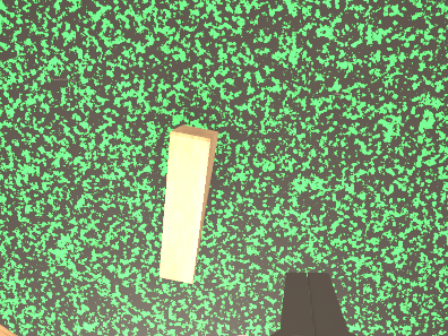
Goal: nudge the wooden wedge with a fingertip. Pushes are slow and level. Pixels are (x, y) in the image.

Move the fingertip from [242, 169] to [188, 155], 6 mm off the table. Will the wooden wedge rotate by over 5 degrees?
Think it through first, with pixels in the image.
In the image, it goes mostly left.
The center of mass is at [188, 189].
The push's line passes above the center of mass.
Pushing left, above the center of mass, turns it counterclockwise.
Answer: Yes
